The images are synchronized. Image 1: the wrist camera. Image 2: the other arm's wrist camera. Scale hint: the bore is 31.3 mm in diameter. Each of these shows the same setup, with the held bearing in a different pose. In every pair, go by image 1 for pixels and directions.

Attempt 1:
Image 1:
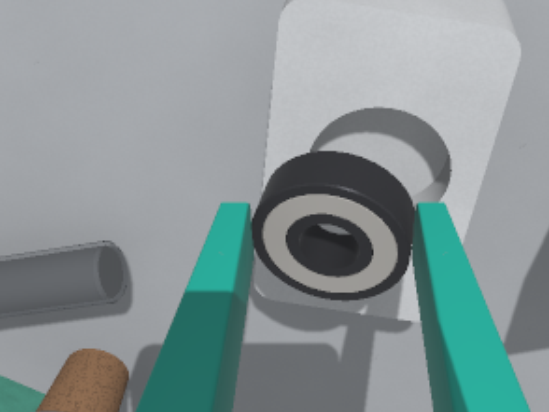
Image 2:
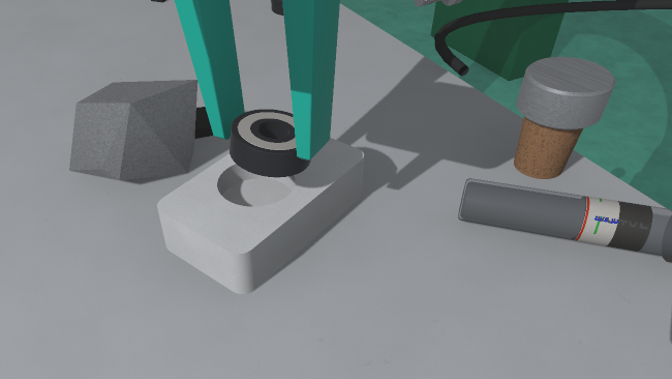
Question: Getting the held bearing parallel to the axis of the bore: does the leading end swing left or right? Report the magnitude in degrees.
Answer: Left, 7°
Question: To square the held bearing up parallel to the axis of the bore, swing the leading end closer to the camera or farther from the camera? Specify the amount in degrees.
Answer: Farther, 6°
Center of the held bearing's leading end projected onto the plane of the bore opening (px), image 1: (343, 168)
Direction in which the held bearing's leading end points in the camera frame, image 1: [0.19, -0.63, 0.75]
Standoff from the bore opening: 16 mm

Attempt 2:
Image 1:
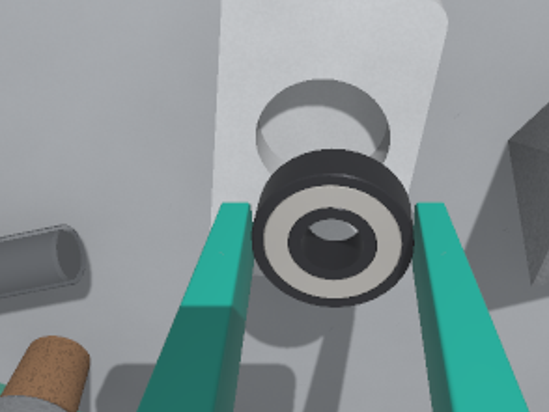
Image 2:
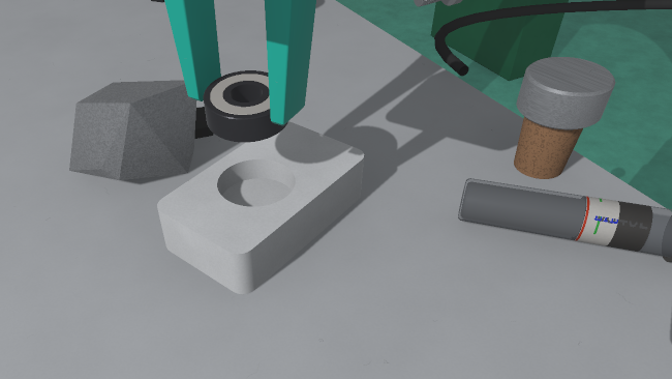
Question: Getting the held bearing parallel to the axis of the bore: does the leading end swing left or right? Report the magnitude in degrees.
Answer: Left, 3°
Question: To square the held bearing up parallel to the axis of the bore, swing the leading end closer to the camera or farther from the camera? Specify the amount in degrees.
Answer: Closer, 4°
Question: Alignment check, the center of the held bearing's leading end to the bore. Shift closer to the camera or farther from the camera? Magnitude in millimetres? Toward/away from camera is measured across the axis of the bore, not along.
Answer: Closer, 1 mm
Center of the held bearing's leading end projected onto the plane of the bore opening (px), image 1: (334, 145)
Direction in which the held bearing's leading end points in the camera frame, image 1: [0.05, -0.50, 0.86]
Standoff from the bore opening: 28 mm

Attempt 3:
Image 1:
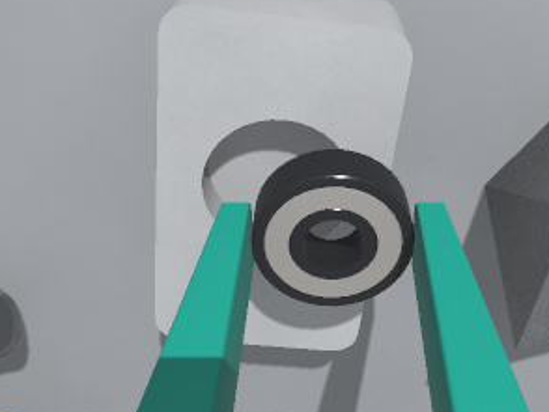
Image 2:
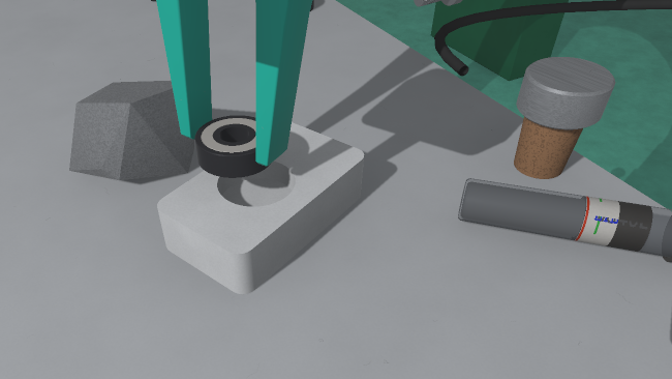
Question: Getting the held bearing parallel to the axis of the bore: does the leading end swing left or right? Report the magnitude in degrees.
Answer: 0°
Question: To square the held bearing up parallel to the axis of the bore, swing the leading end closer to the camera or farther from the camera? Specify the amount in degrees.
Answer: Farther, 2°
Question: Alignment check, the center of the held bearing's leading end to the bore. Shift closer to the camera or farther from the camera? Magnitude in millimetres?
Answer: Closer, 2 mm
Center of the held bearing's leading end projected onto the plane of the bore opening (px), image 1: (330, 197)
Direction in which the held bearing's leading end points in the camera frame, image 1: [-0.03, -0.53, 0.85]
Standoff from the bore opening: 7 mm

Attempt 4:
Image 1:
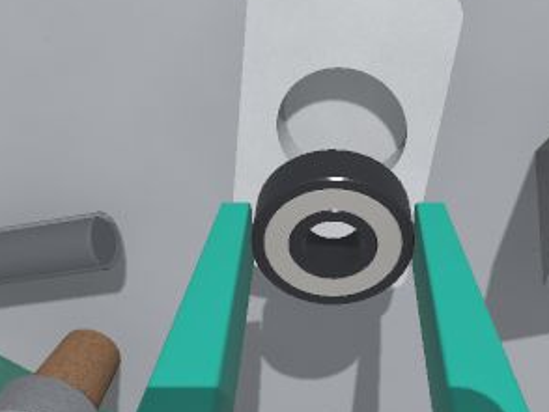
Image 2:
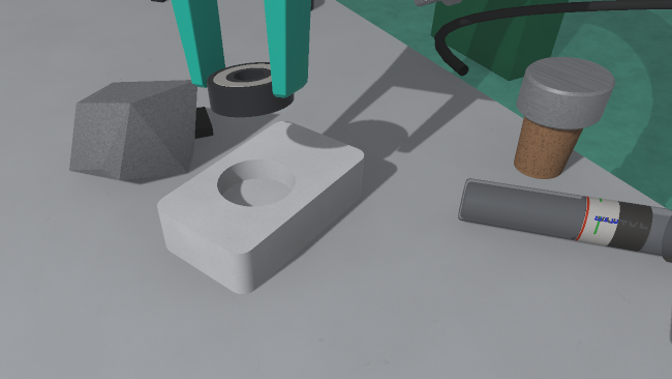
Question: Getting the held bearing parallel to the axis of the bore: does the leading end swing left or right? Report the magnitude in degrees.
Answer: Right, 9°
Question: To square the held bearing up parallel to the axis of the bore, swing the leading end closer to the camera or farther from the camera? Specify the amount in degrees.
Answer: Farther, 4°
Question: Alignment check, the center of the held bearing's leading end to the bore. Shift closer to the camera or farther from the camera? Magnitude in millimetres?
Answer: Closer, 4 mm
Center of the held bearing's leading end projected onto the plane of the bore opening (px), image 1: (351, 148)
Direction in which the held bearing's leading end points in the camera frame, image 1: [0.00, -0.56, 0.83]
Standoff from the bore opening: 32 mm
